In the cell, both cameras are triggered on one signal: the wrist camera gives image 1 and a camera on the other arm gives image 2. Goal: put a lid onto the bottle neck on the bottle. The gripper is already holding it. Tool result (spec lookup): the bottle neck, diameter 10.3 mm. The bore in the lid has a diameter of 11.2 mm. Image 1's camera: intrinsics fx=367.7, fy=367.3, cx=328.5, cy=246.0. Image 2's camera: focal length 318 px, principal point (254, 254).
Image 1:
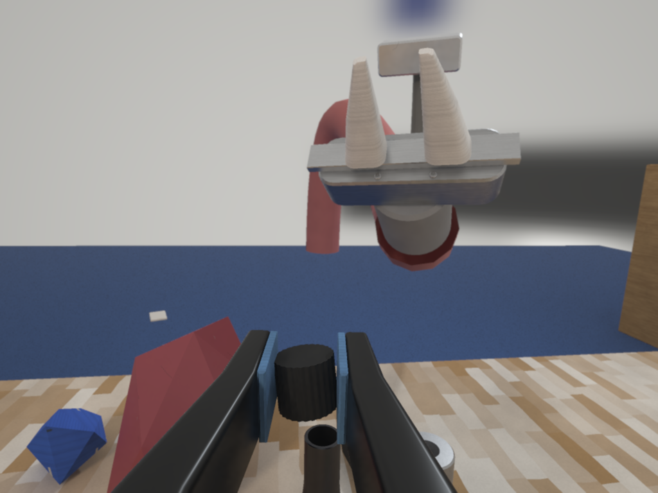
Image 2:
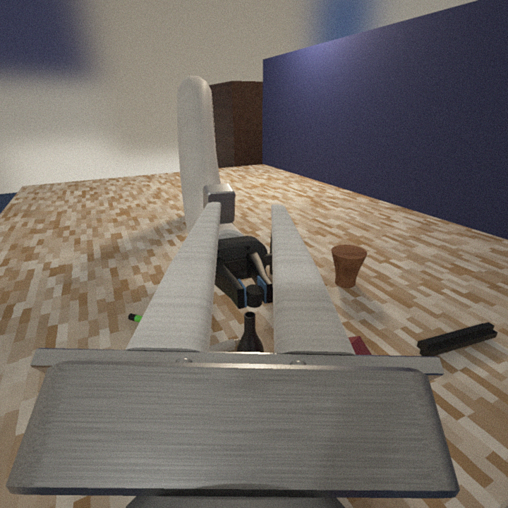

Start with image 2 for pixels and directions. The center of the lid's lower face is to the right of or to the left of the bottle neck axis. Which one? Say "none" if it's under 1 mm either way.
right

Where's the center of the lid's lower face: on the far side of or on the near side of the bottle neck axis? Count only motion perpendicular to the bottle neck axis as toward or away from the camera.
far side

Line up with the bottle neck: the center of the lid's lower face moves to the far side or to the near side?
near side

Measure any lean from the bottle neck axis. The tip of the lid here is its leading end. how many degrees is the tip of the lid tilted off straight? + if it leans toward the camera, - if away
-3°
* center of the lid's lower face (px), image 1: (308, 404)
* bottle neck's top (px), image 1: (322, 435)
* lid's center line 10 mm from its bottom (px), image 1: (305, 369)
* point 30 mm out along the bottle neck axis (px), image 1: (324, 334)
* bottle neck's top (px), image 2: (249, 314)
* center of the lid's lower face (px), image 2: (252, 302)
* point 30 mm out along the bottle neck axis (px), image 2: (249, 285)
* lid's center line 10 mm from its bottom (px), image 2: (254, 293)
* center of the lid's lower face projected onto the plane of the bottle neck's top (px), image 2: (253, 312)
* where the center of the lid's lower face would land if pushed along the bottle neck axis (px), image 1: (308, 440)
